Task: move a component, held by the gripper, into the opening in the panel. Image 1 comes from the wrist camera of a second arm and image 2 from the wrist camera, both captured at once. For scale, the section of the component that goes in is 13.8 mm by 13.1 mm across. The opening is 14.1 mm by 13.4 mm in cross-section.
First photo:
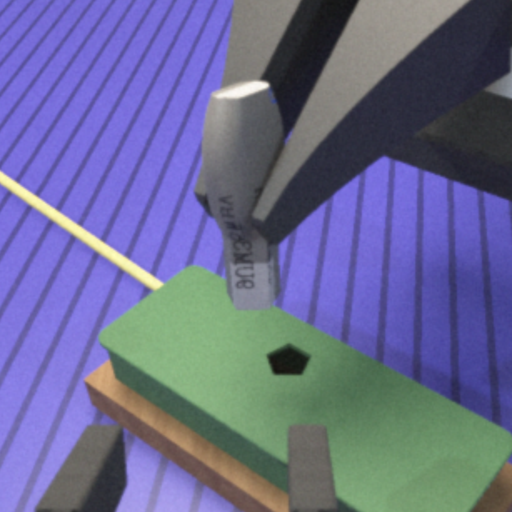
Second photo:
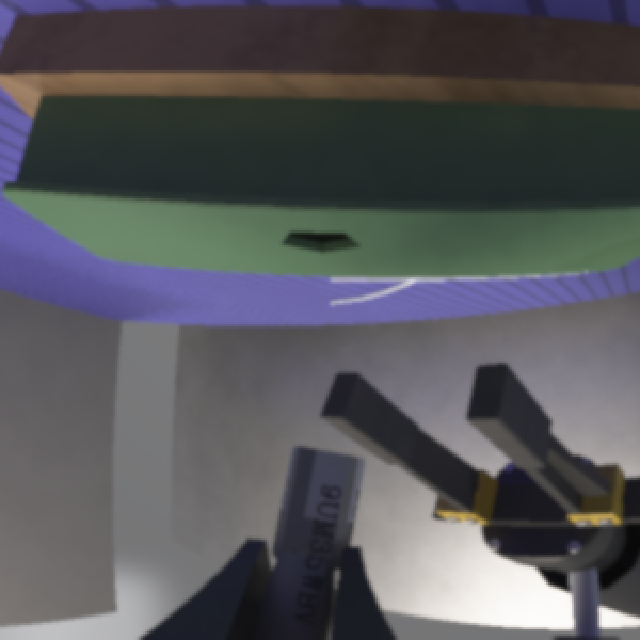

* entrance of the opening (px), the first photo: (288, 360)
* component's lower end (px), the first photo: (253, 299)
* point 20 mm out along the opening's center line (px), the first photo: (287, 312)
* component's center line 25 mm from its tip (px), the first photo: (247, 205)
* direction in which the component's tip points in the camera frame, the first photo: [0.03, 0.82, 0.58]
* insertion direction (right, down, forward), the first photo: [0.02, 0.66, 0.75]
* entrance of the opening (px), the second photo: (320, 242)
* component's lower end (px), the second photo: (328, 451)
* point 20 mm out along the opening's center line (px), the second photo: (316, 361)
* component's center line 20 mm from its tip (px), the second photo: (309, 551)
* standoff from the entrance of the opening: 37.0 mm
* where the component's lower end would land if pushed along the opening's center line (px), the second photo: (332, 262)
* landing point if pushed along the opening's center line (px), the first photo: (259, 392)
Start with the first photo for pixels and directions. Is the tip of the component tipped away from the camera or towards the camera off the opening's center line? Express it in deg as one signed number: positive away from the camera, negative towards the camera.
-13.5
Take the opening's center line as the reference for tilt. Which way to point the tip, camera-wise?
Away from the camera.
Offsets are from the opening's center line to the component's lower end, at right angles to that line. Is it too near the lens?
Yes
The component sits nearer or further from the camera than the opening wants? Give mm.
Nearer, 12.4 mm.
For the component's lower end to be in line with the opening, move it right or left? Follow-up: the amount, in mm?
8.9 mm right
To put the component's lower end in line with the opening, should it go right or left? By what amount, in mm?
8.9 mm right
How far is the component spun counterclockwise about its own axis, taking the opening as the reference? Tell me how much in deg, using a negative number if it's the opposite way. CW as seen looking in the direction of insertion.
3.0
